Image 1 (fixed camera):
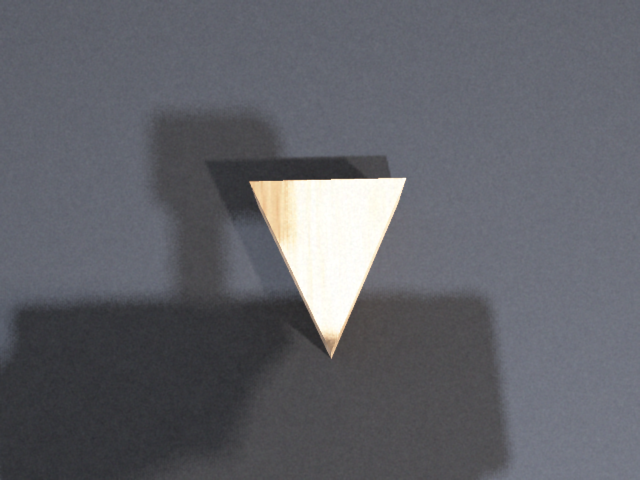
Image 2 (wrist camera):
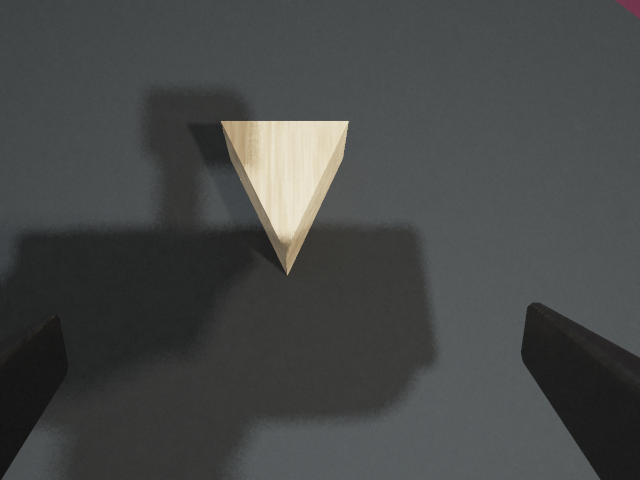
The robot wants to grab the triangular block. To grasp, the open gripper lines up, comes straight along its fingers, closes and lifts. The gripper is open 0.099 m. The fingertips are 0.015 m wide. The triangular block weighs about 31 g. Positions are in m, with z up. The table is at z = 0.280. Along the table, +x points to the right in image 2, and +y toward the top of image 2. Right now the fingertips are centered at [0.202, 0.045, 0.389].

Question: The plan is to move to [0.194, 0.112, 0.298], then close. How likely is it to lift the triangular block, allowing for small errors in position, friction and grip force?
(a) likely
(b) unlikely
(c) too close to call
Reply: a

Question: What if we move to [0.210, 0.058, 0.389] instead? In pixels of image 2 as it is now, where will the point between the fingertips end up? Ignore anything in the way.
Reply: [332, 276]

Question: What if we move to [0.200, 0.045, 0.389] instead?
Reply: [286, 336]

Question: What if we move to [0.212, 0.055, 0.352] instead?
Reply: [332, 324]
